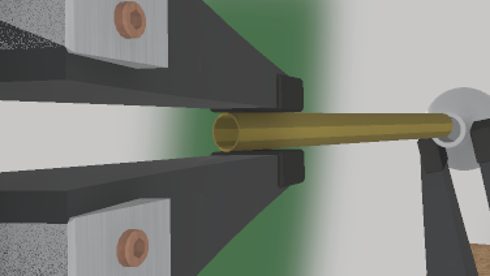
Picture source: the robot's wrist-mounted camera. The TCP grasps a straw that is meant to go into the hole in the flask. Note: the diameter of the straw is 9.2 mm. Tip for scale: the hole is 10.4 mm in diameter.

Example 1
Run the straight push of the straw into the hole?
Not yet. Tilt the straw's tail end 20 degrees to the right, pivoting on its tip. Shift the straw 1 mm to the right and 2 mm toward the bottom of the picture. Then guide it straight in.
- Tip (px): x=442, y=125
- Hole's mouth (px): x=447, y=129
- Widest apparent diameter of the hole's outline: 26 px
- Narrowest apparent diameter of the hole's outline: 26 px
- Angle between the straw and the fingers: 20 degrees
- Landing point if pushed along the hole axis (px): x=444, y=125
